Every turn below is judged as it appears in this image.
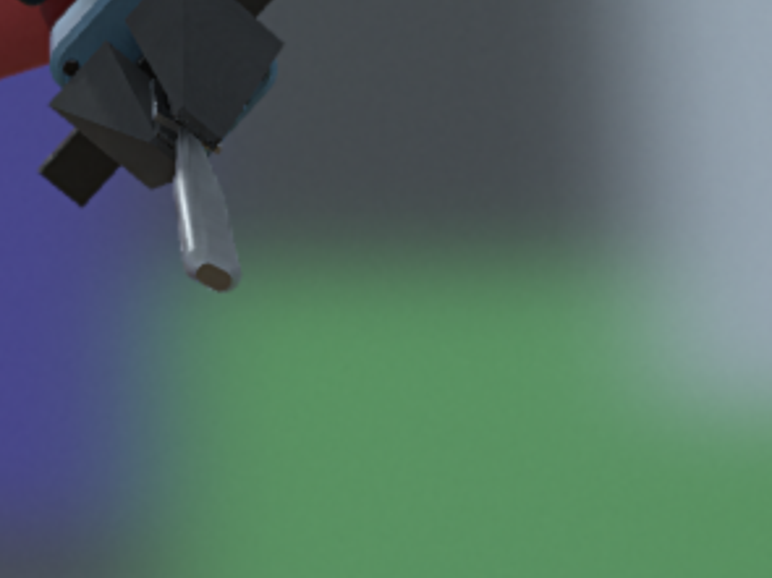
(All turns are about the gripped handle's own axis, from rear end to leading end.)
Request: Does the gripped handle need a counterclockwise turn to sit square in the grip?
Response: no
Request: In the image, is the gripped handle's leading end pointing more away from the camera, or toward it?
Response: toward
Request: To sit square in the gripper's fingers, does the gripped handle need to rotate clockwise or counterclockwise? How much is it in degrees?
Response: clockwise, 11.8°
